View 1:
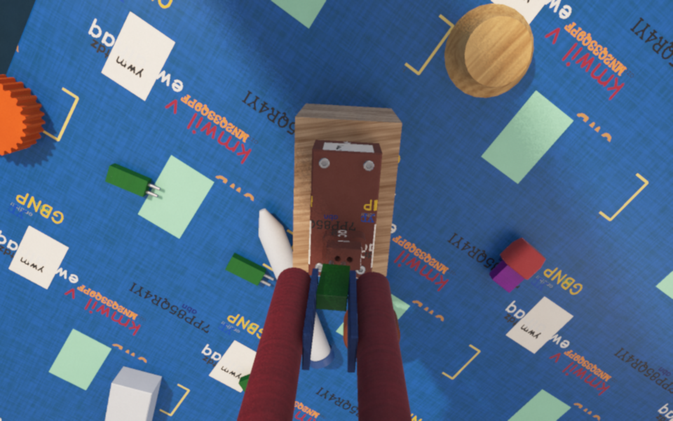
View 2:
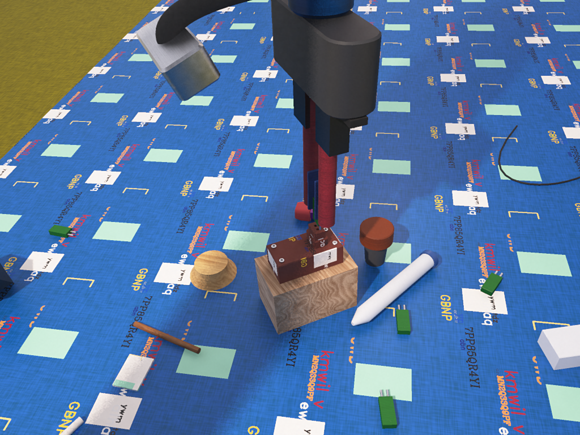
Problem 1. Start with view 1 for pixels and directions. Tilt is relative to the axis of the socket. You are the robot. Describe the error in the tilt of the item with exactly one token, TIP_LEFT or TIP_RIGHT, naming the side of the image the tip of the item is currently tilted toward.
TIP_RIGHT
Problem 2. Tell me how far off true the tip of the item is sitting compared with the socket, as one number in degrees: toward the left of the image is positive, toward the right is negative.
-3°
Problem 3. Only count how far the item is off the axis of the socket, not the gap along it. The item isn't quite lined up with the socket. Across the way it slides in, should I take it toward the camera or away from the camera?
toward
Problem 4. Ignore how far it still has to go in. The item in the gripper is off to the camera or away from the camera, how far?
Away from the camera, 0.9 mm.
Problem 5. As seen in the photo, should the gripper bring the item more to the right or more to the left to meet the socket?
It should bring it more to the right.
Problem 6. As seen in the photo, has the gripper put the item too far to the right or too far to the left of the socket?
It has put it too far to the left.
